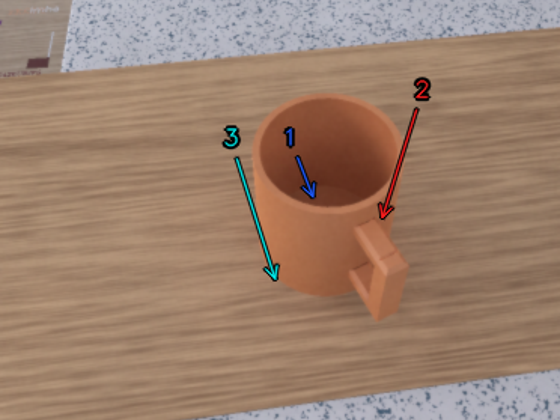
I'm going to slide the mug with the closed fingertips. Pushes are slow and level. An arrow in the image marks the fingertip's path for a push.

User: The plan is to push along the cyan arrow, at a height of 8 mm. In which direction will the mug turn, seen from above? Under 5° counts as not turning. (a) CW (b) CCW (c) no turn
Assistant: b
